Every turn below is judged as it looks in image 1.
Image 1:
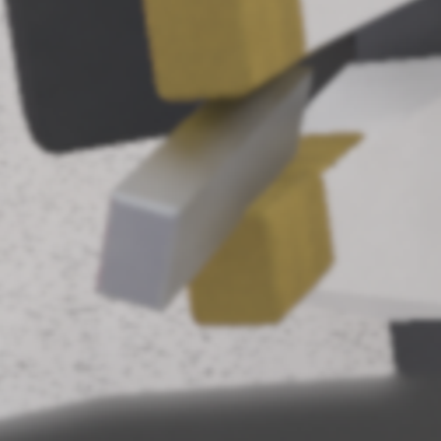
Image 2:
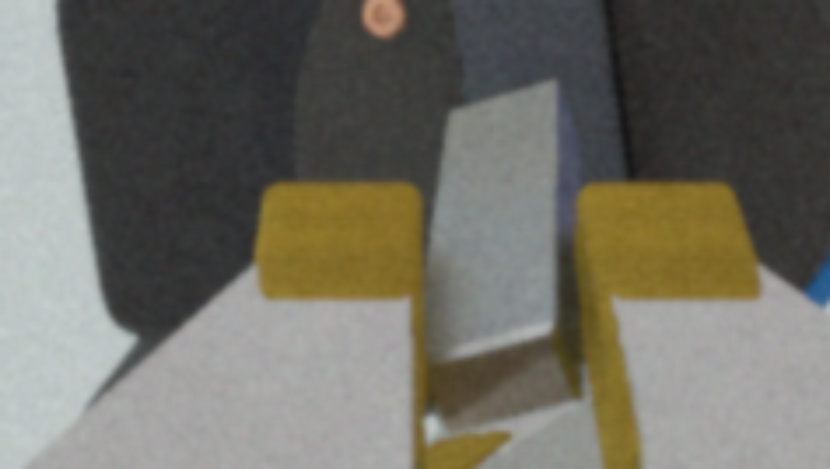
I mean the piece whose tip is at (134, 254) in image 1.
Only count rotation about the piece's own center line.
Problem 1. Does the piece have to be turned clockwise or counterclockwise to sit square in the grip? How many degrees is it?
Counterclockwise, 19.6°
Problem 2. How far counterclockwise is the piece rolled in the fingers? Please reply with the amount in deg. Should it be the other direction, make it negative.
-19.6
